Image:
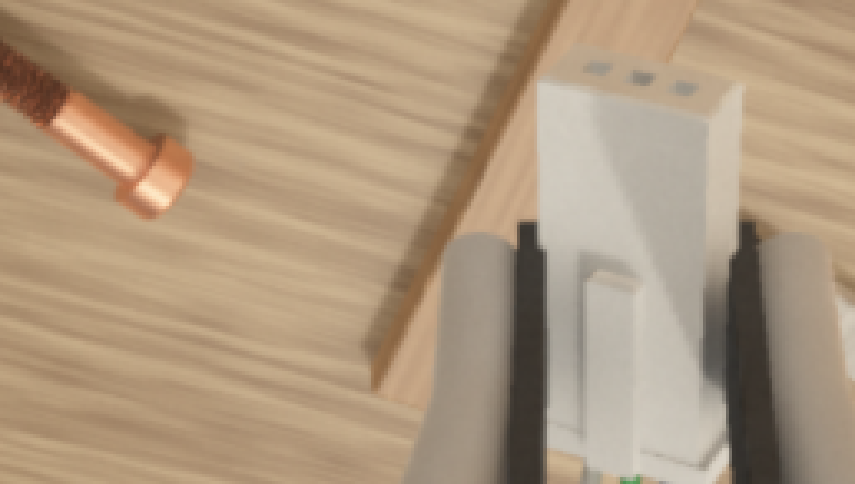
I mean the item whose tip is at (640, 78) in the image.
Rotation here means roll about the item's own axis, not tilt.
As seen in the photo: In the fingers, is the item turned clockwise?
yes
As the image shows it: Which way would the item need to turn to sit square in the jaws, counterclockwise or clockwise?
counterclockwise
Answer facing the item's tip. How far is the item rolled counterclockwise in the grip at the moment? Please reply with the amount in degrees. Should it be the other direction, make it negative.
-26
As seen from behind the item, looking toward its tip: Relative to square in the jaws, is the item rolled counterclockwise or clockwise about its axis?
counterclockwise
